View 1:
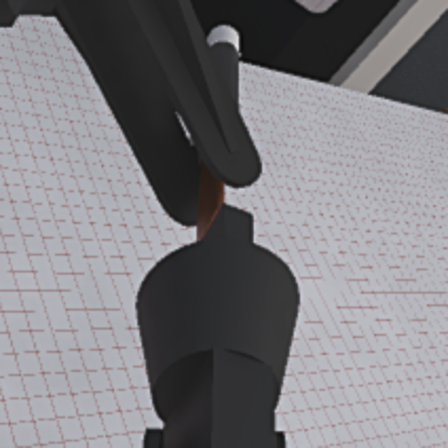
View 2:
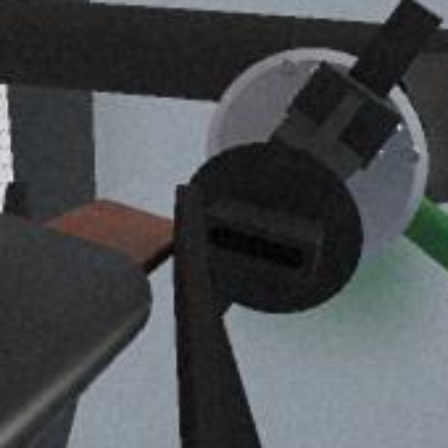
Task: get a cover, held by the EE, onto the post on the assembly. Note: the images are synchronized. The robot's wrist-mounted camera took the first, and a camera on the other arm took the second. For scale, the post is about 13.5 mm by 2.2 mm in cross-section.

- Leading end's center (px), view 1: (218, 241)
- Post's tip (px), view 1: (209, 232)
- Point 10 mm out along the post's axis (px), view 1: (208, 260)
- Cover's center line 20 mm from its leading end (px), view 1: (217, 314)
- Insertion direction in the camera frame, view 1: [0.02, -0.62, 0.78]
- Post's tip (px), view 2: (144, 219)
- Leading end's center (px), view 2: (256, 247)
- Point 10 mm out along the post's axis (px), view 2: (160, 209)
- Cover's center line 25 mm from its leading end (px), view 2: (272, 221)
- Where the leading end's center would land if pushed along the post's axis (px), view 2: (235, 274)
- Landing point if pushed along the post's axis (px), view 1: (219, 180)

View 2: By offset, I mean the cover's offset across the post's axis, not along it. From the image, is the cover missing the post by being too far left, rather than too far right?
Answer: No

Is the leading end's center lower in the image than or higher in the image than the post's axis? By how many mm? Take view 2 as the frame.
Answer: Lower, 6 mm

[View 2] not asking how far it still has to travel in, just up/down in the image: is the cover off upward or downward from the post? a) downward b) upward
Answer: a

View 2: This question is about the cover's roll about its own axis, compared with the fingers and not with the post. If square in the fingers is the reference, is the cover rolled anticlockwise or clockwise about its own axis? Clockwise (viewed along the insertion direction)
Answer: Clockwise

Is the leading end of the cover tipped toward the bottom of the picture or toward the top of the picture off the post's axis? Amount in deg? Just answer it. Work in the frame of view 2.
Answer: Down, 0.6°

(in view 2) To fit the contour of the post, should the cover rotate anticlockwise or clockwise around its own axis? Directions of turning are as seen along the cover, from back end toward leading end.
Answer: Anticlockwise
